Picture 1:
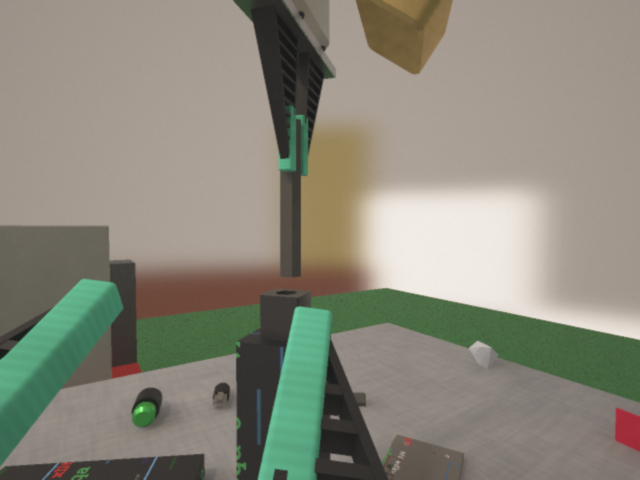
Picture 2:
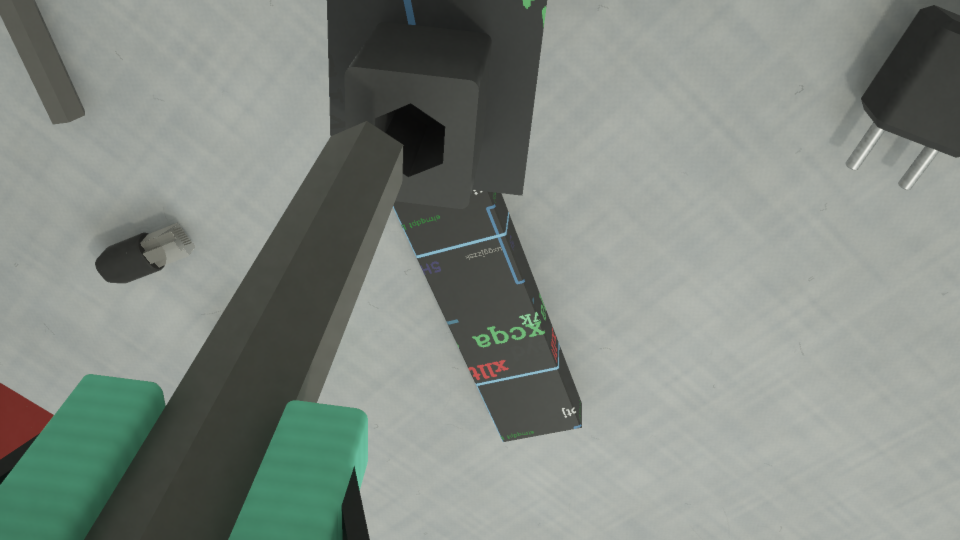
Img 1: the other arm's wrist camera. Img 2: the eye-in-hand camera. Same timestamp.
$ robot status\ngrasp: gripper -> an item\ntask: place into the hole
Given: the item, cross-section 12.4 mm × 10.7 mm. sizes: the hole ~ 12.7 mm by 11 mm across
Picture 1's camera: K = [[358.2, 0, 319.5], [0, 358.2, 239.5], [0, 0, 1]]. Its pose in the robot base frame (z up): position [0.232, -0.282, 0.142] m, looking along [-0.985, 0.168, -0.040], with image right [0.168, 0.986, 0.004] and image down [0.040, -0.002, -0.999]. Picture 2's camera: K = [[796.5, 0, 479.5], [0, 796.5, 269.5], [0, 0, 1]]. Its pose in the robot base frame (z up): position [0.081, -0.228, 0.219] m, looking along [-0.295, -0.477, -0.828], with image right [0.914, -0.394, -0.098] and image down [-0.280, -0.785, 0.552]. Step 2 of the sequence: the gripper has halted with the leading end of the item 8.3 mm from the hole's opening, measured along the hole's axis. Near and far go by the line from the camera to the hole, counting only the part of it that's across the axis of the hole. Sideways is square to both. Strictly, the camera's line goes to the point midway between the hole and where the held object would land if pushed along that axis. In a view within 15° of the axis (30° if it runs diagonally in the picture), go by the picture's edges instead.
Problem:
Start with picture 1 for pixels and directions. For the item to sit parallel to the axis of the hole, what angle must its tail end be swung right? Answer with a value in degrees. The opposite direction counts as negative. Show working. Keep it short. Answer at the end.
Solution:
Tip at x=290, y=276
50 mm back along its center line: x=290, y=184
If it were straight, that would be at x=290, y=184
The difference has a component of 0.0 px right
At about 1.84 px/mm, that's 0.0 / 1.84 = 0.0 mm
Its tail end leans asin(0.0 / 50) = 0° that way
Answer: 0

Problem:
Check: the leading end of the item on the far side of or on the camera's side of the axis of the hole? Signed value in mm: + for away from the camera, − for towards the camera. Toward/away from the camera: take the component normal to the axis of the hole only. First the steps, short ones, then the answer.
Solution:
Picture 1: tip at x=290, y=276, hole at x=286, y=292
Picture 2: tip at x=366, y=159, hole at x=409, y=141
Let g be the gap along the axis, d the offset away from picture 1's camera, and s the offset to the right in picture 1
s ≈ 2.1 mm
In picture 1 it looks 9.0 mm out along the axis: 0.98 g + 0.18 d = 9.0
In picture 2 it looks -4.7 mm across the axis (right is positive): -0.75 d - 0.66 s = -4.7
Solving: g = 8.4 mm, d = 4.4 mm
Answer: 4.4

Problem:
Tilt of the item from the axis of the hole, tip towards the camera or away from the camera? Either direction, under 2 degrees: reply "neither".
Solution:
neither

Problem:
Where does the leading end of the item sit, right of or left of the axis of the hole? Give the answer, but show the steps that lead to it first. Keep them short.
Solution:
Tip at x=290, y=276, hole at x=286, y=292
Gap along the axis ≈ 8.3 mm
Pushed straight in, it lands at x=290, y=291
Its miss has a component of 3.9 px right
Scale that way ≈ 1.84 px/mm
Offset = 3.9 / 1.84 = 2.1 mm
Answer: right
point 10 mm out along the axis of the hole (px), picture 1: x=286, y=274
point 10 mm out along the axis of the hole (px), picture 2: x=397, y=169
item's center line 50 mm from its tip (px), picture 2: x=254, y=388
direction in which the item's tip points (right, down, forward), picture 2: [0.10, -0.55, 0.83]
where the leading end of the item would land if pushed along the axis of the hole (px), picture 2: x=378, y=136
